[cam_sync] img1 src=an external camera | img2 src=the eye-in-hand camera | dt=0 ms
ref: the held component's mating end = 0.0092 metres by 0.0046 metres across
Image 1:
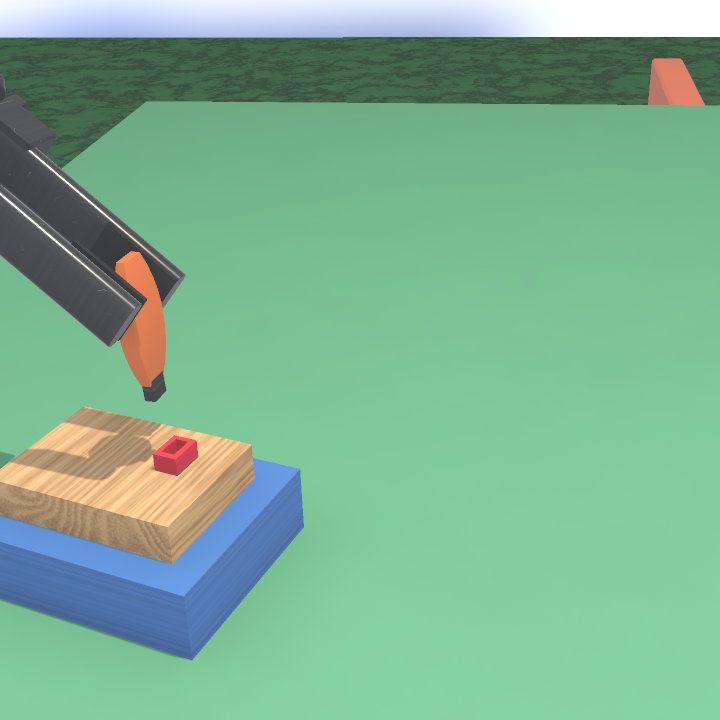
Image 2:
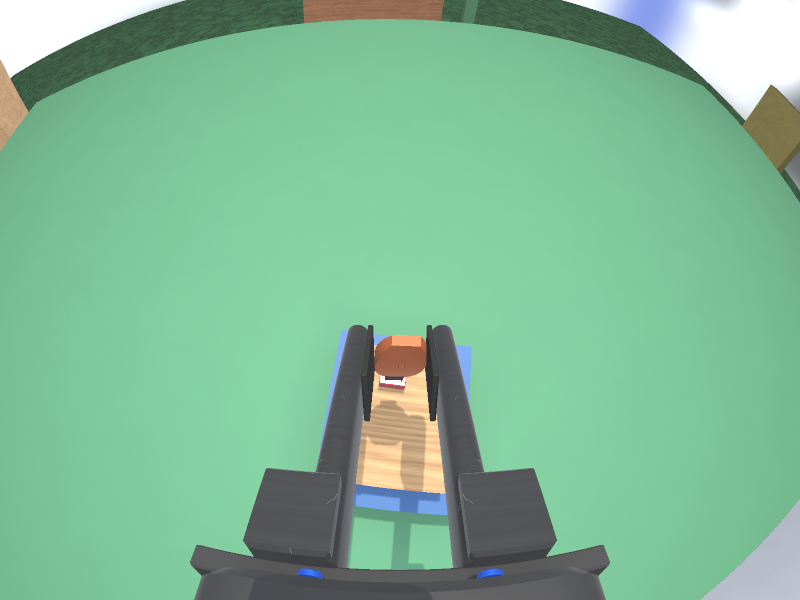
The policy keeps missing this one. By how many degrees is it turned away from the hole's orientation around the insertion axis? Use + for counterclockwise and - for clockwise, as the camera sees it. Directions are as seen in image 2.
6°
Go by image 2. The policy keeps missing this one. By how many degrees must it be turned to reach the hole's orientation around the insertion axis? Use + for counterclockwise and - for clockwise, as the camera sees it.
-6°
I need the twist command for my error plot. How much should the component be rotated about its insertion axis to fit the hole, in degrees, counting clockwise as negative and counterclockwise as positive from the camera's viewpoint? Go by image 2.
-6°
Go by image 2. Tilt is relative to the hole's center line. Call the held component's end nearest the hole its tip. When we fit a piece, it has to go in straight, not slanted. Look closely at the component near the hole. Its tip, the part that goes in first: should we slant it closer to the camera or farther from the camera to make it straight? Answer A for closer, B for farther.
A
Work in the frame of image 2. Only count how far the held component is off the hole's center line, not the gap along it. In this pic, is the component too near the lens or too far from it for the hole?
Too near
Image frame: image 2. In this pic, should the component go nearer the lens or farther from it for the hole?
Farther
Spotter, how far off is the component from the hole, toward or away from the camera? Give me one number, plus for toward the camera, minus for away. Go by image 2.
+6.2 mm
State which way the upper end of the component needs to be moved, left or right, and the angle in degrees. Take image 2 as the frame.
Left, 2 degrees
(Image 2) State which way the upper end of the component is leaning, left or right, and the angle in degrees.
Right, 2 degrees
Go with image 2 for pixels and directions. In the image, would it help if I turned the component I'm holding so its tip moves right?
Yes
